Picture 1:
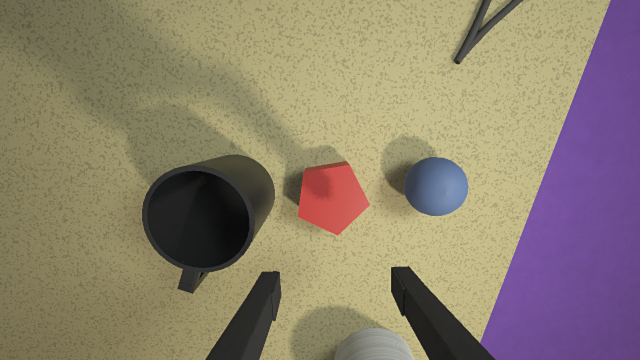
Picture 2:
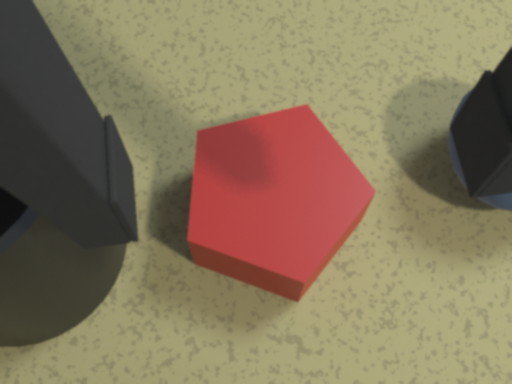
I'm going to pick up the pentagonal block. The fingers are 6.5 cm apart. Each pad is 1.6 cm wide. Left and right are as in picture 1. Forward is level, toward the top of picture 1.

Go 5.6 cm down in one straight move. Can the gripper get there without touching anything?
Yes.
